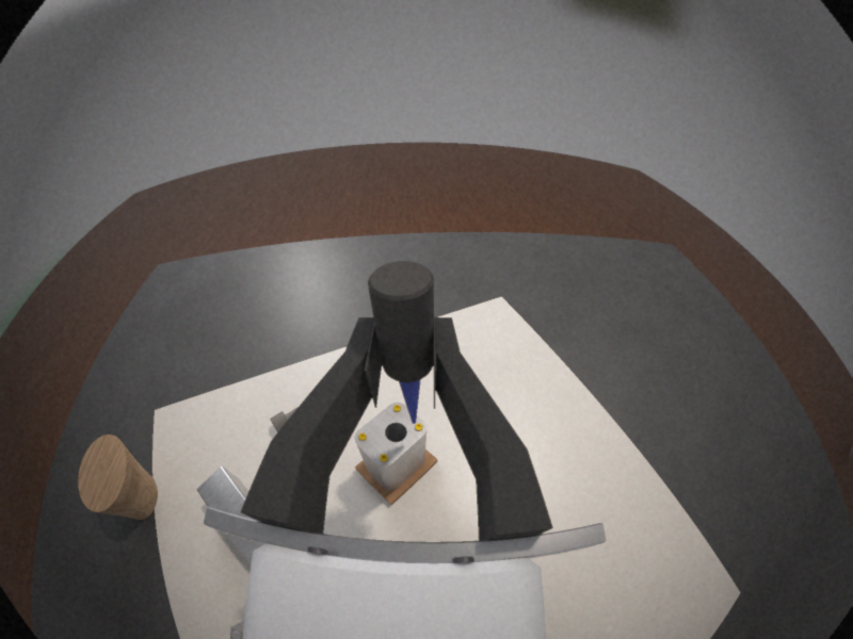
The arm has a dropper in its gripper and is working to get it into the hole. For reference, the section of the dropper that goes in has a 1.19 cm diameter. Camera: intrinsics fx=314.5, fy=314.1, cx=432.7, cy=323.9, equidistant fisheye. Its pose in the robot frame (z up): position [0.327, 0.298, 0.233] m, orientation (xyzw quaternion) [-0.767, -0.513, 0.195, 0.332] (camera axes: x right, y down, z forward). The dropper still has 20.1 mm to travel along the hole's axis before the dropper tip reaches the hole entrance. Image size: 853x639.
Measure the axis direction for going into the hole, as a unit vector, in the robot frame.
[0.00, 0.00, -1.00]
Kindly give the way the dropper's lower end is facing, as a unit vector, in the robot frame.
[0.03, 0.03, -1.00]
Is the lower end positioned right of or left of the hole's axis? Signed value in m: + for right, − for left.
0.0105
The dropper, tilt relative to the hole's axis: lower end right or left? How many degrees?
2.3° right
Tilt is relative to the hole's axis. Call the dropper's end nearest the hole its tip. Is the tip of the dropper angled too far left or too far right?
Too far right
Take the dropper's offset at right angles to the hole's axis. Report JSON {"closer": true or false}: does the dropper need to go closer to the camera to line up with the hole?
{"closer": false}
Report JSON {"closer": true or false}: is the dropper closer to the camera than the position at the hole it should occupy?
{"closer": true}
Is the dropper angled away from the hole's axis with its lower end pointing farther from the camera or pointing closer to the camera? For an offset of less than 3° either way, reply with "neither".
neither
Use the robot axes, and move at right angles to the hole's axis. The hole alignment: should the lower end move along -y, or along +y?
-y
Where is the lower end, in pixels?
(414, 422)
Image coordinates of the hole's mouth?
(395, 432)
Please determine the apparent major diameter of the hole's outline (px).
22
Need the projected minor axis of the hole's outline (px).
20
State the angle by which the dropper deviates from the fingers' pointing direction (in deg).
90.0
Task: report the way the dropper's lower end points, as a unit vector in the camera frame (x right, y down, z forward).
[0.00, 0.72, 0.70]
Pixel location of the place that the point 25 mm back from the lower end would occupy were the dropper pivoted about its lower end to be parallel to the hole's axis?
(413, 397)
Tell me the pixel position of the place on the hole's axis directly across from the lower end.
(393, 416)
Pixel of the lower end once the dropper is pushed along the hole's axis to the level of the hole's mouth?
(414, 437)
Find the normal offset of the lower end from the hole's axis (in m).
0.0114
